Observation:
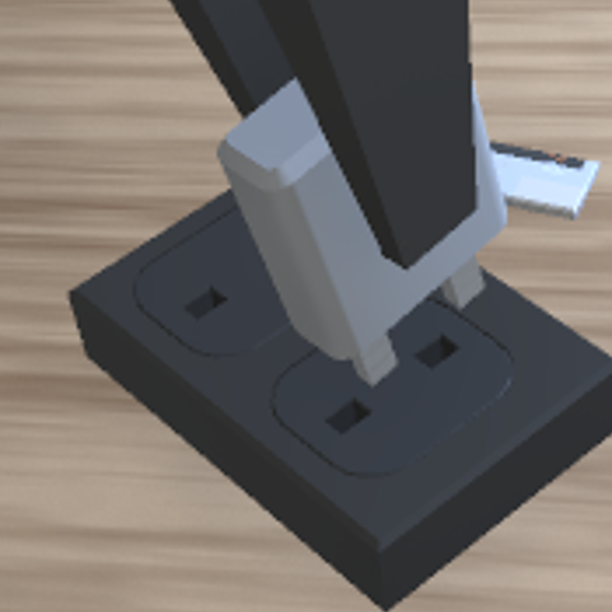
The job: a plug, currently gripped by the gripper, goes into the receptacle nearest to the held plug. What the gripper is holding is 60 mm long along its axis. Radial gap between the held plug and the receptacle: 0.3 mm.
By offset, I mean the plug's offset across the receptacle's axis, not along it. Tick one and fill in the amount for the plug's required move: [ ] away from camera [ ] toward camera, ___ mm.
Toward camera, 6.4 mm

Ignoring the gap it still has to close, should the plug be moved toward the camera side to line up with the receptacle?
Yes

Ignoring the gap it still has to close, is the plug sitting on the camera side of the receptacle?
No

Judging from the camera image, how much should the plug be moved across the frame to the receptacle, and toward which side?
6.3 mm toward the left

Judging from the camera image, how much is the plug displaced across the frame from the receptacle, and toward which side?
6.3 mm toward the right

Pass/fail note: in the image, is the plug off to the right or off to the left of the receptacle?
Off to the right

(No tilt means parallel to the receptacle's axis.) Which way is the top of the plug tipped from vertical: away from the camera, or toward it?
toward

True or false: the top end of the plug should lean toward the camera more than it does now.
False

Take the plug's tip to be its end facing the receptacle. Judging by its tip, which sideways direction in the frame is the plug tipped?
Right

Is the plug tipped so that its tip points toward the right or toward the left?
Its tip points toward the right.

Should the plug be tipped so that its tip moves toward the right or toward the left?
Its tip should move toward the left.
